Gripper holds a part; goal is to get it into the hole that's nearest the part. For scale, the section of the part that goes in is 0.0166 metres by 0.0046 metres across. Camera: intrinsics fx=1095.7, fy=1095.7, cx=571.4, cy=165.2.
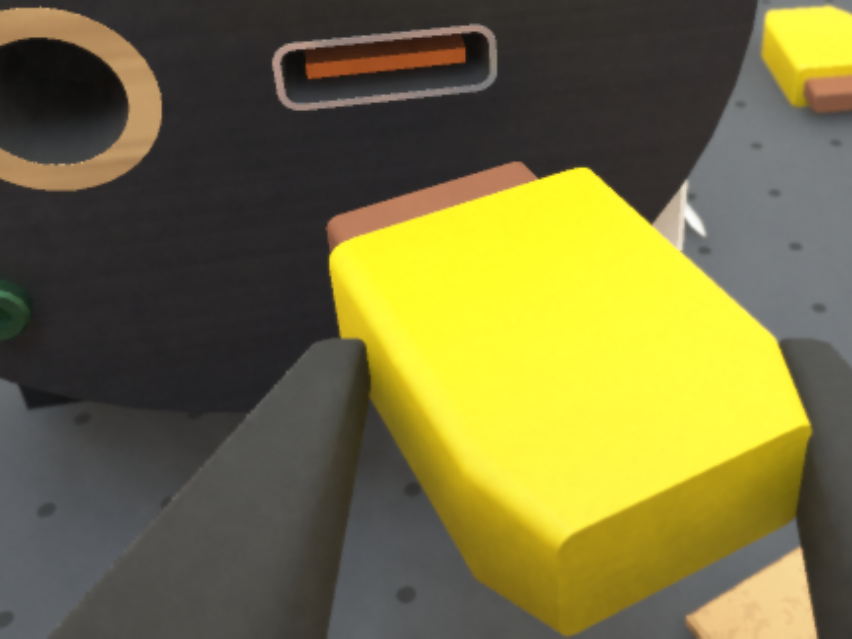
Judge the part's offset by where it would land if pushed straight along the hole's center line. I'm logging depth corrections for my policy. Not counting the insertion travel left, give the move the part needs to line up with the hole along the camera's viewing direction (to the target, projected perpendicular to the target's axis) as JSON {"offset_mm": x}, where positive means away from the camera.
{"offset_mm": -6.3}
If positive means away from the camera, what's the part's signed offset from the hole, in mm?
+6.3 mm
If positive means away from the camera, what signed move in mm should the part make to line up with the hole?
-6.3 mm
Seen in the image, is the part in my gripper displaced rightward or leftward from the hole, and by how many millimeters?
Rightward, 1.2 mm
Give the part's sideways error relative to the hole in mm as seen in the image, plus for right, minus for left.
+1.2 mm
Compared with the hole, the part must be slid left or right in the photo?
Left
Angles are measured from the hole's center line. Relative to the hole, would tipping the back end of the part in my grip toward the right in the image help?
No
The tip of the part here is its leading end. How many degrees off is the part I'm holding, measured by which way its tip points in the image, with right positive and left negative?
-17°
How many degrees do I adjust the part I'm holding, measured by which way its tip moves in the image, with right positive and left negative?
17°
